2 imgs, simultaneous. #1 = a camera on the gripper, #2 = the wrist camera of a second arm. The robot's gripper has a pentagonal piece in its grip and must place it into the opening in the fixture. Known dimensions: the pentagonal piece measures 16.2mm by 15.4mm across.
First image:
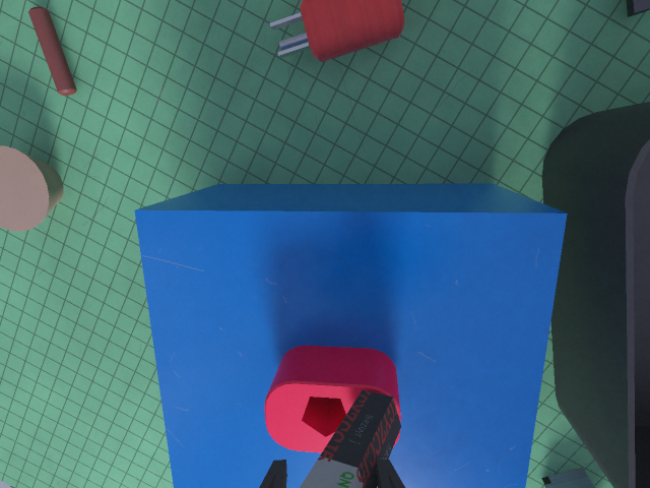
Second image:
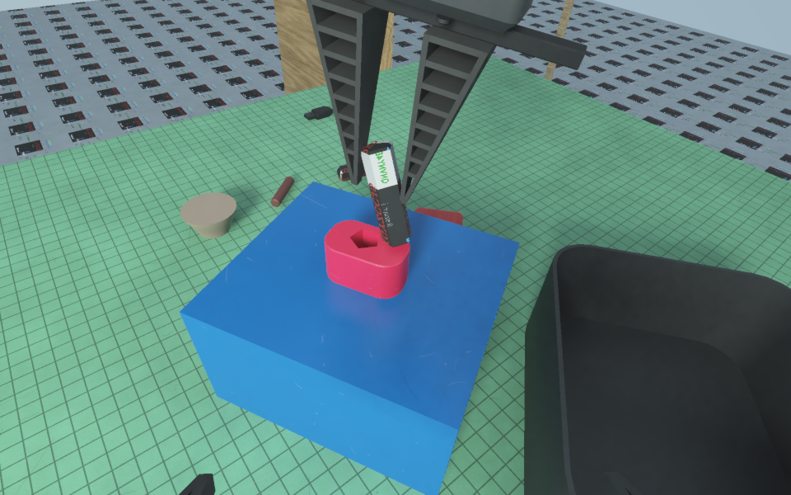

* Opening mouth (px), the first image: (325, 415)
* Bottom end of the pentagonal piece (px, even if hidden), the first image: (377, 410)
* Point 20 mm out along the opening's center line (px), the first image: (317, 460)
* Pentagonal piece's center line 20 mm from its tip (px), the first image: (357, 449)
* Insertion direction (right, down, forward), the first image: [0.12, -0.27, 0.95]
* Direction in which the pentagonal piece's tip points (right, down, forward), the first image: [0.41, -0.19, 0.89]
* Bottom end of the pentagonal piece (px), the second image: (398, 240)
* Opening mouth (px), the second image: (365, 238)
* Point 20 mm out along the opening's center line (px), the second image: (365, 209)
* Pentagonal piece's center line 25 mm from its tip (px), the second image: (388, 198)
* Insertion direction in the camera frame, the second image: [-0.05, 0.73, 0.68]
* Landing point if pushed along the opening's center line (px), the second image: (398, 242)
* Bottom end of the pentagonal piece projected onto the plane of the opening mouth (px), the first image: (377, 406)
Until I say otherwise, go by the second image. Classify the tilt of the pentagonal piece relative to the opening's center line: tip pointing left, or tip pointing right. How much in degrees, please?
14° right
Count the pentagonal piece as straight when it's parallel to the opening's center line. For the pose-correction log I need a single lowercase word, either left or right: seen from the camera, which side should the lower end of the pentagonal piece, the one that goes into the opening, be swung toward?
left
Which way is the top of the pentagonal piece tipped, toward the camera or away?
away
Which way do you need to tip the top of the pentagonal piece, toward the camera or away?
toward
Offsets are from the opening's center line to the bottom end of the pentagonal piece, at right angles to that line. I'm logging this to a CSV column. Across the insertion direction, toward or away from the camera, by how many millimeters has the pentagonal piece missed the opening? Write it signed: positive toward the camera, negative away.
2.4
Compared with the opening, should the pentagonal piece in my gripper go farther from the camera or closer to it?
It should go farther from the camera.
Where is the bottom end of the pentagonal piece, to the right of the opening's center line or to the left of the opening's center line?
Right
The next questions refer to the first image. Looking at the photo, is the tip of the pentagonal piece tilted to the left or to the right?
To the right.
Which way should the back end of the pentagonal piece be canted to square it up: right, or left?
It should be canted right.
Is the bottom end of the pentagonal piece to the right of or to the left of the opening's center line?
Right
